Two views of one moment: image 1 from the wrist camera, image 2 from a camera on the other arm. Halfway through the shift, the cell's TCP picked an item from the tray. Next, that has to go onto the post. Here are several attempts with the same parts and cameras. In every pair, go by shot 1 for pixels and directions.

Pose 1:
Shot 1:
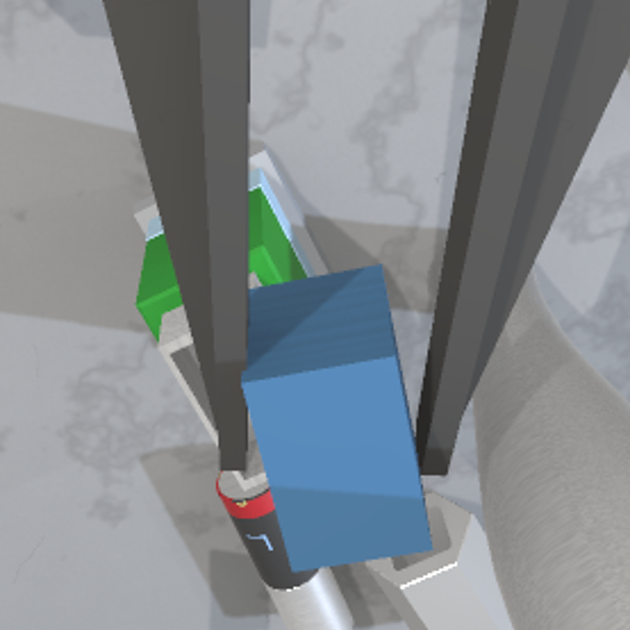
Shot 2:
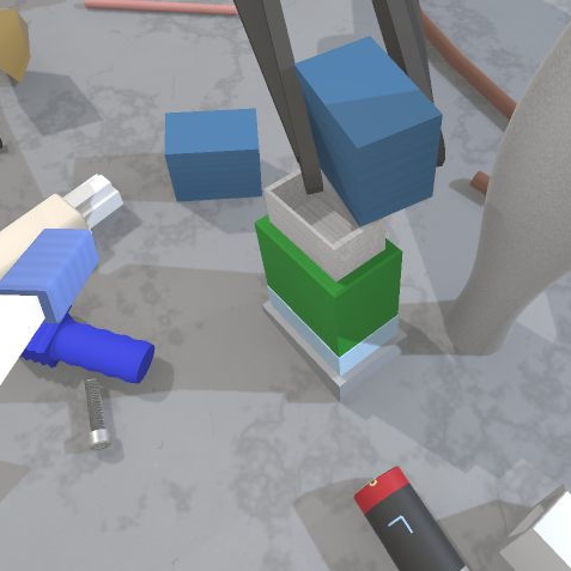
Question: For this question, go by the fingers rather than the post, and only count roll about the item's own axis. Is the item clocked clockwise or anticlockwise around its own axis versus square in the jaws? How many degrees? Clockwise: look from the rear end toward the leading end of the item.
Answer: 13.4 degrees anticlockwise
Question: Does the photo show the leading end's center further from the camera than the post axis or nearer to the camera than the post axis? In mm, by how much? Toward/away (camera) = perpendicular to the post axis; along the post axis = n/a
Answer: 4.9 mm nearer
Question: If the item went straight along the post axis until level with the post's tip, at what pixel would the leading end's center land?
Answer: [333, 362]

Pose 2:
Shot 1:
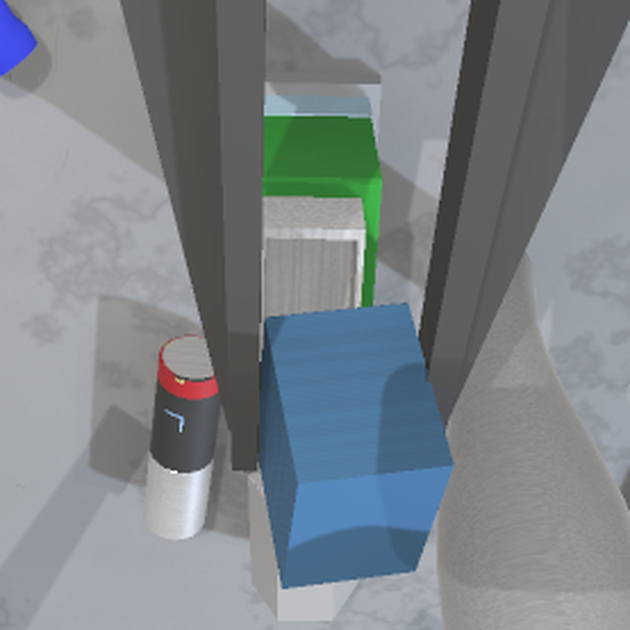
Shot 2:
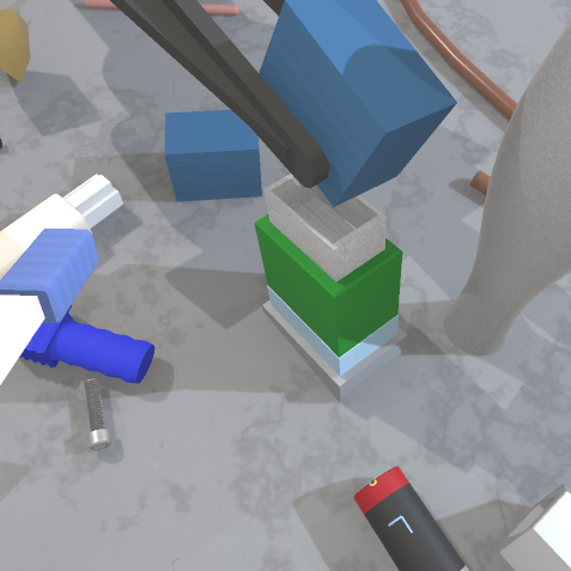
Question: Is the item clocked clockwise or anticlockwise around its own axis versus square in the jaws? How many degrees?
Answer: 2.3 degrees clockwise
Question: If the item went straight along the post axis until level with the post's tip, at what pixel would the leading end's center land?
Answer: [322, 310]

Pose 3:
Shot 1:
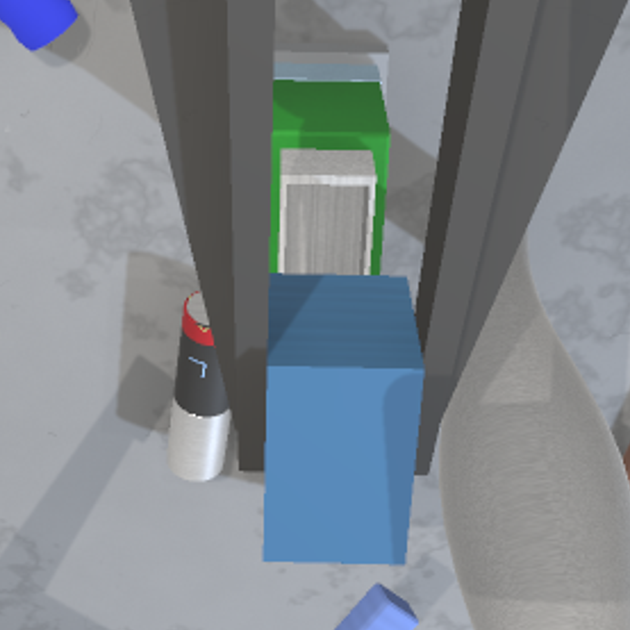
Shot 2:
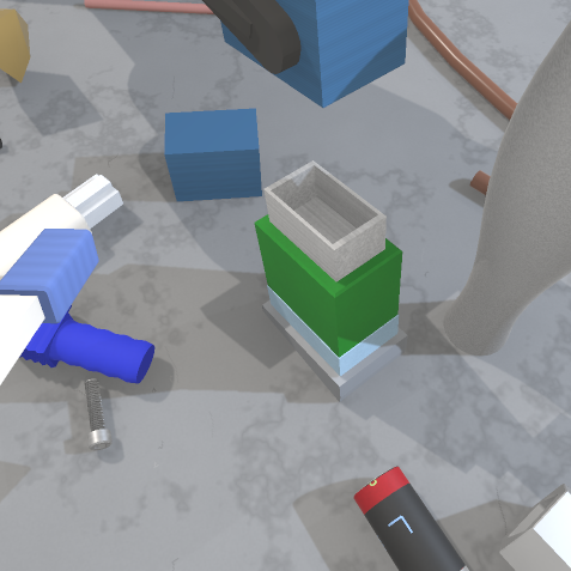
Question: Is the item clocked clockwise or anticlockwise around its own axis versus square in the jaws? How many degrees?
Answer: 0.0 degrees
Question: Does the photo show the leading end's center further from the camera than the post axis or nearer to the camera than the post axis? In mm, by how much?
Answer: 0.0 mm
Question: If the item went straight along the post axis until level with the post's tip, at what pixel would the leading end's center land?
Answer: [325, 250]

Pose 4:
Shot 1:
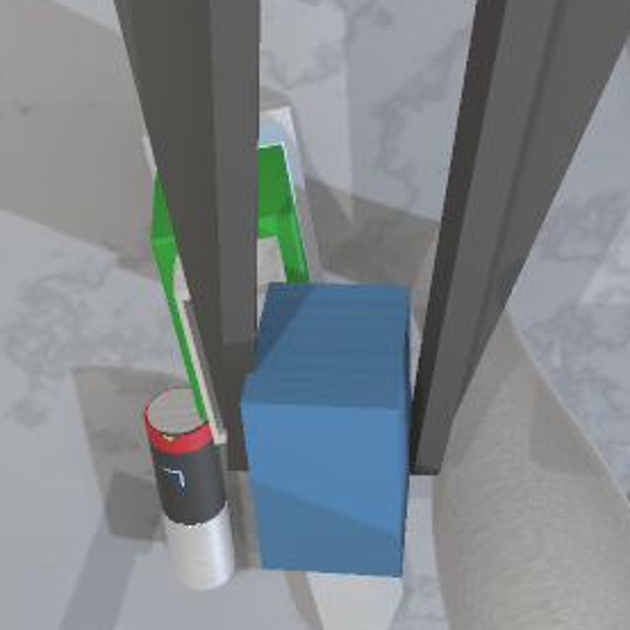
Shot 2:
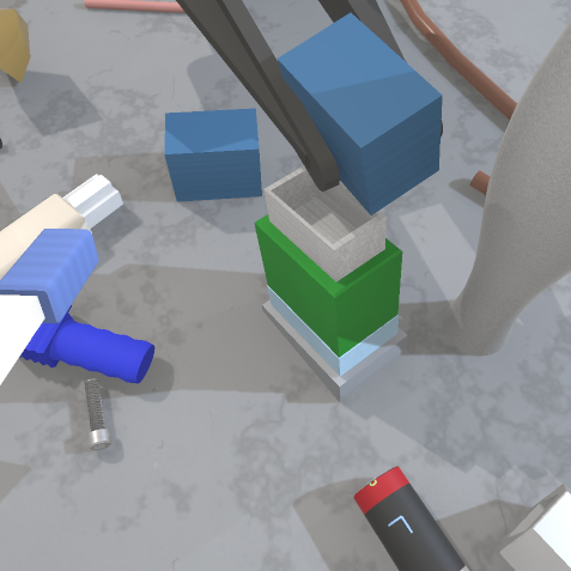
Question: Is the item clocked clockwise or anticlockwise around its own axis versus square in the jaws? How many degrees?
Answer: 5.8 degrees anticlockwise
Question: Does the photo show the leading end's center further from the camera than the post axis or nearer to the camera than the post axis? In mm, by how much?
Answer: 1.3 mm nearer
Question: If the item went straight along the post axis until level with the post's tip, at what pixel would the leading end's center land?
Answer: [339, 342]
